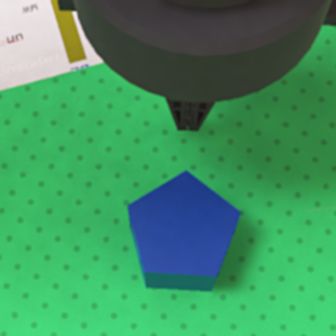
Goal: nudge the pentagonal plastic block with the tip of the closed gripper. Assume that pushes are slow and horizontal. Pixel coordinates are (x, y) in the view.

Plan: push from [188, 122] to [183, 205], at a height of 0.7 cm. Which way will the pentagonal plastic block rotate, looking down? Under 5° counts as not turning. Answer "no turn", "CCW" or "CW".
no turn
